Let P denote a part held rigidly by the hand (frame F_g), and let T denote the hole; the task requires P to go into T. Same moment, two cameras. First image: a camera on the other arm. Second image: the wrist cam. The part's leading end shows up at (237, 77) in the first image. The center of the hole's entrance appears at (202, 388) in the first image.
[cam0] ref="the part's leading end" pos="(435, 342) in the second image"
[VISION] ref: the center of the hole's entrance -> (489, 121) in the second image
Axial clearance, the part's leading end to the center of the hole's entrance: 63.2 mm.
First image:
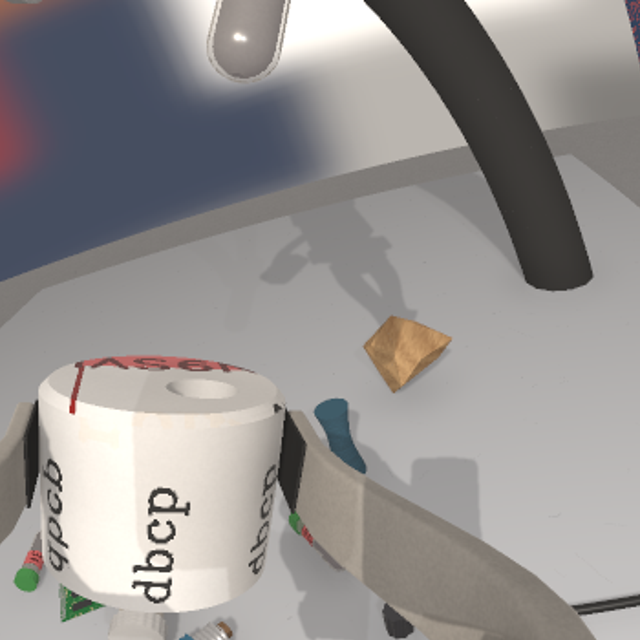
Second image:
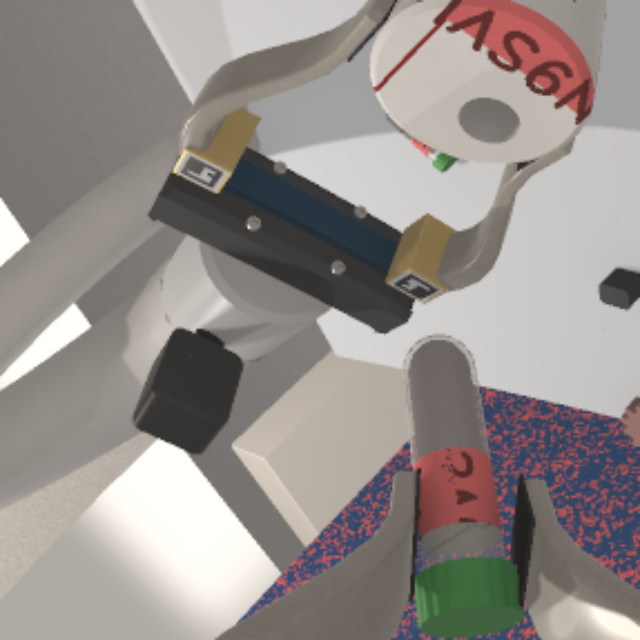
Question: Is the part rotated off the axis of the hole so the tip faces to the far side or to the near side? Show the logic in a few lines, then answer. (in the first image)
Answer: If it were straight, the part would be seen about 103° from end-on
It's seen about 120° from end-on
Its rear end leans 120 - 103 = 17° to the far side, so its tip points to the near side
Answer: near side
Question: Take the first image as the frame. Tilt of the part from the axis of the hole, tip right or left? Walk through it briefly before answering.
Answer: Tip at (237, 77)
10 mm back along its center line: (246, 36)
If it were straight, that would be at (238, 29)
The difference has a component of 8.3 px right
At about 5.17 px/mm, that's 8.3 / 5.17 = 1.6 mm
Its rear end leans asin(1.6 / 10) = 9° that way, so its tip points left
Answer: left
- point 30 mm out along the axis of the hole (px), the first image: (210, 242)
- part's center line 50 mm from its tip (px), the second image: (465, 572)
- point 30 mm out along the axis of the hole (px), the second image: (464, 207)
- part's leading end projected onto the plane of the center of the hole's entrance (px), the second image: (491, 135)
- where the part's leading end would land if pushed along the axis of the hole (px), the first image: (221, 393)
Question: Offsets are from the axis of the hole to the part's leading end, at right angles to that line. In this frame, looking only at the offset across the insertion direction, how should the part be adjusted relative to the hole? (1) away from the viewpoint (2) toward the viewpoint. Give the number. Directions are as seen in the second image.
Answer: 2
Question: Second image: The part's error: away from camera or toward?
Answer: Away from the camera.
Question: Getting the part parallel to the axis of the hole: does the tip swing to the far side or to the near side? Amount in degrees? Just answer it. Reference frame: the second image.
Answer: near side, 9°
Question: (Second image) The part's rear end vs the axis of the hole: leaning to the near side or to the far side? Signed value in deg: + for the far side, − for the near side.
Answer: -9
